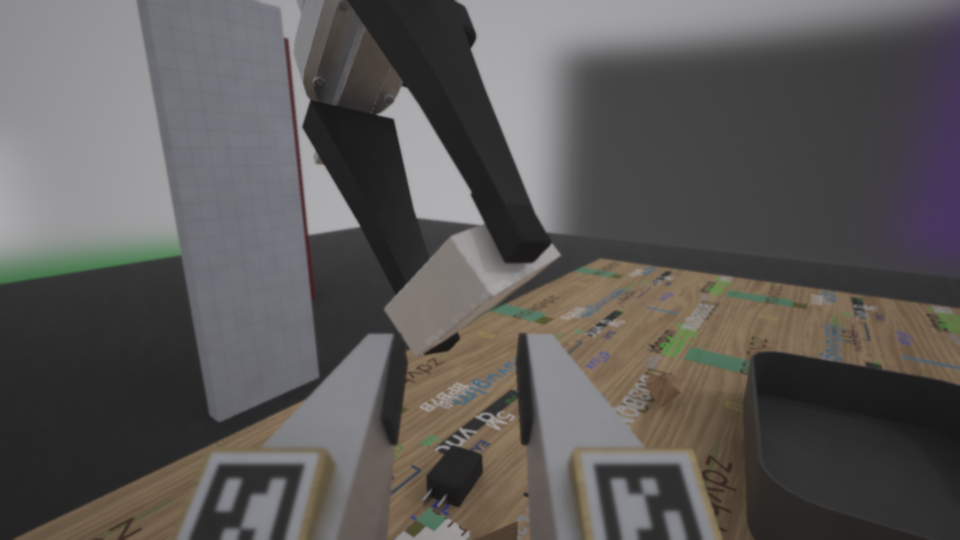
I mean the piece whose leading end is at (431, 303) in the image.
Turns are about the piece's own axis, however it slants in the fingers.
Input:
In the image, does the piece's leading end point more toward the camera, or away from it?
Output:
toward

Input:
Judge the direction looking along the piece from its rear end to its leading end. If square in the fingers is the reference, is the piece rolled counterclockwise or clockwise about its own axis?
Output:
counterclockwise

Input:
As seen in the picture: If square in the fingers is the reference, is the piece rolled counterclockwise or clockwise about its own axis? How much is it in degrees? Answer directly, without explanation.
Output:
6° clockwise

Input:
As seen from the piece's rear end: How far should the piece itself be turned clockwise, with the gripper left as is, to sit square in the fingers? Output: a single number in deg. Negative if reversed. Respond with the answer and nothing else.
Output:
6
